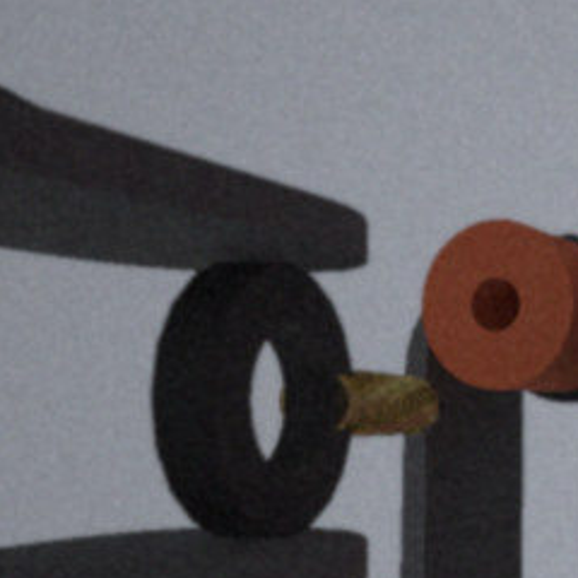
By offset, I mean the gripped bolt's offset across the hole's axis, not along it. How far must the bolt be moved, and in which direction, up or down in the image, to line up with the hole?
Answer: 11.6 mm up
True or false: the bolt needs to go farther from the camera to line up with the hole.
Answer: False
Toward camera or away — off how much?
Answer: 1.8 mm away from the camera.
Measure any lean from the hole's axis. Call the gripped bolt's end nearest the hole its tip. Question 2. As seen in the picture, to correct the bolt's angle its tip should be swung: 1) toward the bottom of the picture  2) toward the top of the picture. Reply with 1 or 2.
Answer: 2
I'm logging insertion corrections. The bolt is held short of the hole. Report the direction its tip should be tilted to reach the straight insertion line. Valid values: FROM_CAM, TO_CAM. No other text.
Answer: TO_CAM
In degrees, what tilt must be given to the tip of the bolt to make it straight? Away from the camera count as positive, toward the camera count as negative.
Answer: -15°
